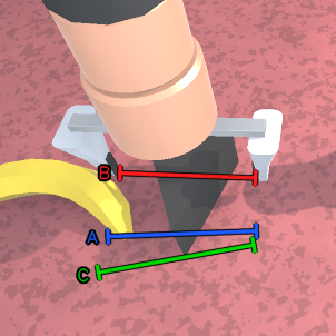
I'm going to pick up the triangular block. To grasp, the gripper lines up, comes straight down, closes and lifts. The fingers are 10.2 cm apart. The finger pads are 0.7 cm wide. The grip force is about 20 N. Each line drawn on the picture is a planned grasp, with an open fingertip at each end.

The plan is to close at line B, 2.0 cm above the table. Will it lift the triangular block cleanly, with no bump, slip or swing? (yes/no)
yes
